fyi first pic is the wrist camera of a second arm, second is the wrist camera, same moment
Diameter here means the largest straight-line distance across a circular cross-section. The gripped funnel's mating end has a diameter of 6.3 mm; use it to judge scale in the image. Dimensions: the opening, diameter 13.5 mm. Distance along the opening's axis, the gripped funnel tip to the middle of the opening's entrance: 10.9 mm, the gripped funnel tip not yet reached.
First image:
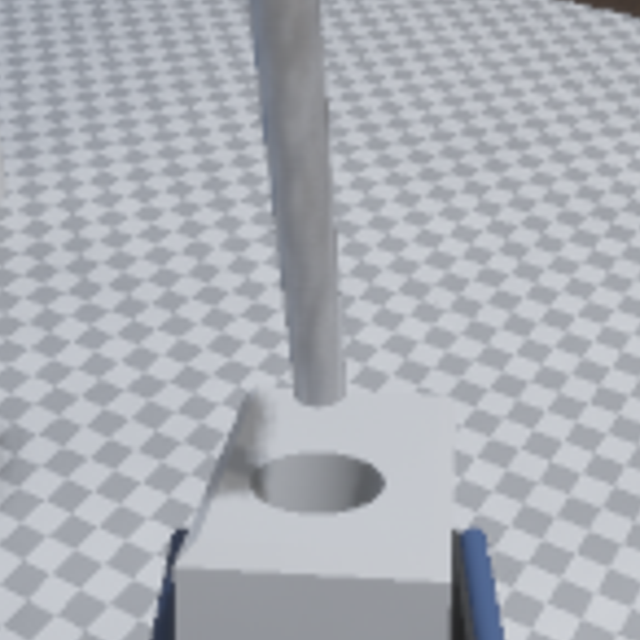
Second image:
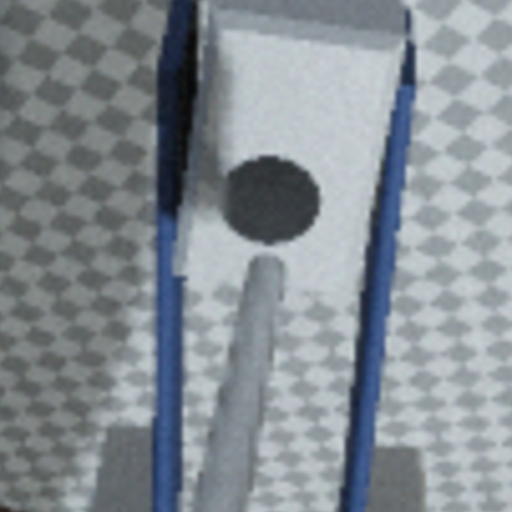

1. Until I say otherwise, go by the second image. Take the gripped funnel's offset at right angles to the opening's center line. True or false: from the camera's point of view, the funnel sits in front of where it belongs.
False
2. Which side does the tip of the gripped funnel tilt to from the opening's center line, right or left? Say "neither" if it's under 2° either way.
right
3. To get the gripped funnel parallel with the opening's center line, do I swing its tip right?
no
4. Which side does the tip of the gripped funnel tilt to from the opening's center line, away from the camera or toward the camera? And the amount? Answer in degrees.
9° toward
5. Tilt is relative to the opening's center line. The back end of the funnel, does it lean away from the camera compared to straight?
Yes
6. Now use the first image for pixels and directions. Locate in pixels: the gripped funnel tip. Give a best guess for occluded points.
[320, 392]
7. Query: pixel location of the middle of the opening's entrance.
[317, 481]
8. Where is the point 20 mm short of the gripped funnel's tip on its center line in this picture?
[302, 198]
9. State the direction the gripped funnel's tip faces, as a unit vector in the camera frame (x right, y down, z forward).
[0.08, 0.91, 0.40]
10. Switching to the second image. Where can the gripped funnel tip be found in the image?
[267, 268]
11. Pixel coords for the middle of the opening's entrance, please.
[269, 201]
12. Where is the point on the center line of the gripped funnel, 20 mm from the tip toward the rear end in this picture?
[245, 379]
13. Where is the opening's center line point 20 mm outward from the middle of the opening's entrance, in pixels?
[263, 281]
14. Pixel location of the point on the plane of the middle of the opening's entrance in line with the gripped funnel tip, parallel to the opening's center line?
[270, 225]
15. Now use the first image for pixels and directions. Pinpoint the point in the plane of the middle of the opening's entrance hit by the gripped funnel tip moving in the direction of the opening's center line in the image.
[320, 499]
